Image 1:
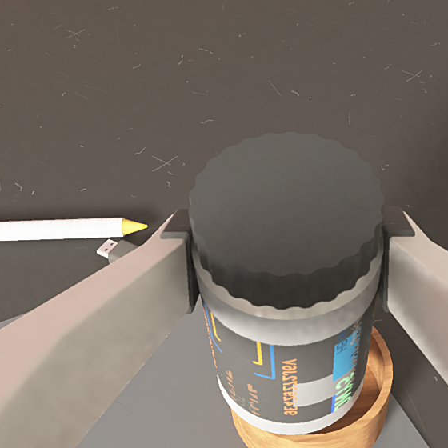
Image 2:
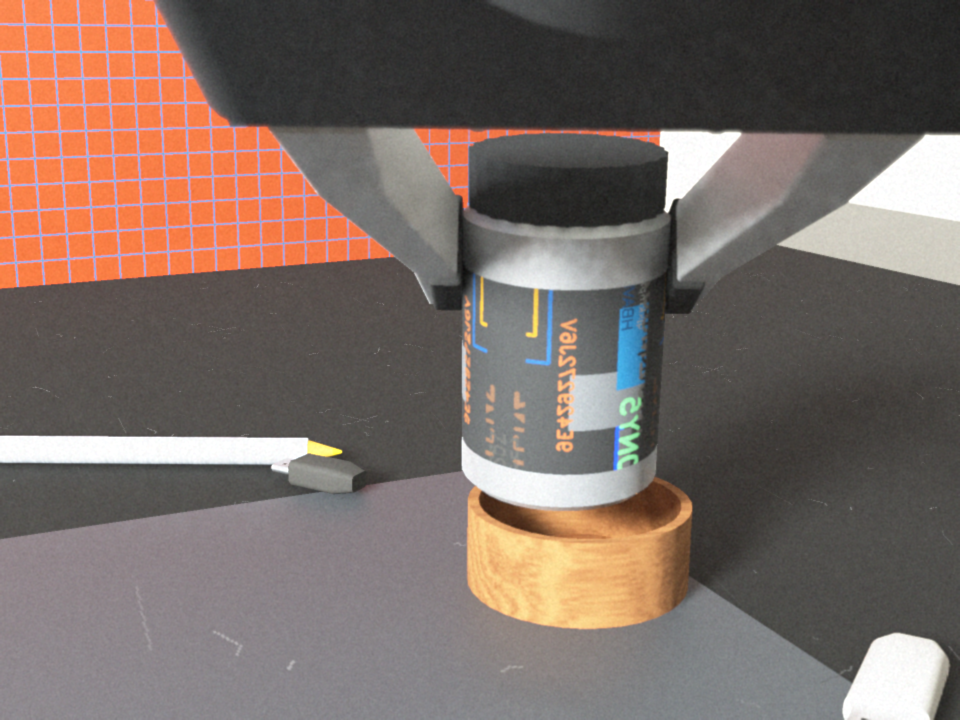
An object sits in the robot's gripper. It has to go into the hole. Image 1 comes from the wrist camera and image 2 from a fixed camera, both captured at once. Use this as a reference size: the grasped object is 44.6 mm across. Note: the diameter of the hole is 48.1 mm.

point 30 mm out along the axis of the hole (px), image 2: [583, 378]
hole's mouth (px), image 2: [579, 500]
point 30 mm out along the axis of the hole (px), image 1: [309, 305]
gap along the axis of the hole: 9.2 mm
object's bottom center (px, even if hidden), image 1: [291, 366]
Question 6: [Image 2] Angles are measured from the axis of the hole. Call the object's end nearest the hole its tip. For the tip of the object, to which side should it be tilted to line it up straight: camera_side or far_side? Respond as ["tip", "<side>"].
["tip", "camera_side"]
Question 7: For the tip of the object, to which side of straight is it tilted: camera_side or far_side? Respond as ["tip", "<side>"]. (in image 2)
["tip", "far_side"]
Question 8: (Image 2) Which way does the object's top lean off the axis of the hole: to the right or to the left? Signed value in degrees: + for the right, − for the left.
0.3
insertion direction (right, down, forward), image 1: [0.03, 0.72, 0.69]
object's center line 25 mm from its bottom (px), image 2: [561, 370]
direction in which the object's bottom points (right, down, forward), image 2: [-0.01, 0.94, 0.33]
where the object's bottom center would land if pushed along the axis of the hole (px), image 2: [557, 509]
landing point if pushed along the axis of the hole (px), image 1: [291, 382]
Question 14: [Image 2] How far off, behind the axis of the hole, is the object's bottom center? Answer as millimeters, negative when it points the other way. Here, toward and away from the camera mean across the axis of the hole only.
-6.8
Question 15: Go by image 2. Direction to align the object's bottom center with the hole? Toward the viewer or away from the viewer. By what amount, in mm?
6.8 mm away
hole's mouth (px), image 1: [308, 364]
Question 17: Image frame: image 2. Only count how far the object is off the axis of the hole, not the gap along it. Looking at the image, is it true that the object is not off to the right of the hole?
Yes
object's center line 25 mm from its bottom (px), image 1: [289, 321]
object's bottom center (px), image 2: [558, 472]
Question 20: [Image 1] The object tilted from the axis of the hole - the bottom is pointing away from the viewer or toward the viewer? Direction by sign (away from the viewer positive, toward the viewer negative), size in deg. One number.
4.8
